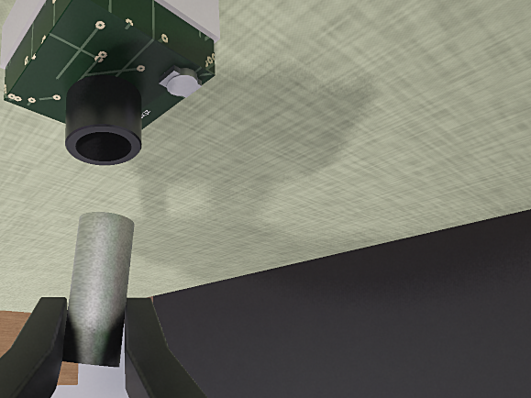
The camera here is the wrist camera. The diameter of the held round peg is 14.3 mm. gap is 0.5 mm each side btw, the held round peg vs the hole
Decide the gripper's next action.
Swing the held round peg's back end 6 deg to the right, pivoting on its tip. Move the held round peg 1.0 mm to the left and 3.2 mm away from the viewer. Then slide it straight in.
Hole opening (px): (103, 147)
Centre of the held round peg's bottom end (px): (106, 222)
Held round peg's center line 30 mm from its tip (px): (93, 337)
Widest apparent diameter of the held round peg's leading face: 55 px
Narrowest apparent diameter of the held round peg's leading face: 18 px
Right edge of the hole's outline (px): (131, 148)
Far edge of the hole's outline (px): (103, 161)
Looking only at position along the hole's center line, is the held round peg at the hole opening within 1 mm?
No
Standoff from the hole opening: 22.5 mm
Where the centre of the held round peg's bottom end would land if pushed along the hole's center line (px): (107, 141)
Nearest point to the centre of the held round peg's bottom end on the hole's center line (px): (102, 226)
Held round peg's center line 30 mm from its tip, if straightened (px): (105, 338)
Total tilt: 6 deg
